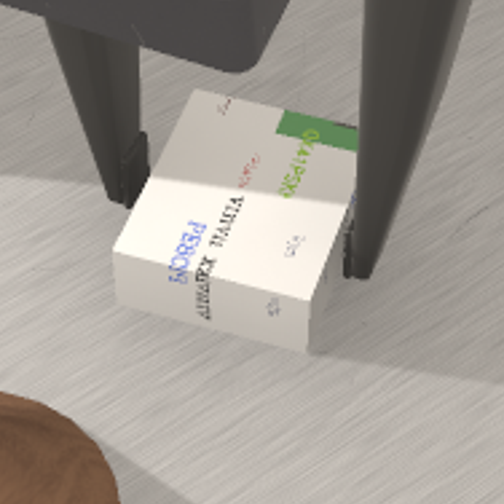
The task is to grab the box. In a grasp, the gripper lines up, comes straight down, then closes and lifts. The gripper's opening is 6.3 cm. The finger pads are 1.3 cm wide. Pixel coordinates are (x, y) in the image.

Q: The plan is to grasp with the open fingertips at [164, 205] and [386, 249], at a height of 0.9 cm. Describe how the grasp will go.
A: A finger hits the box on the way in.
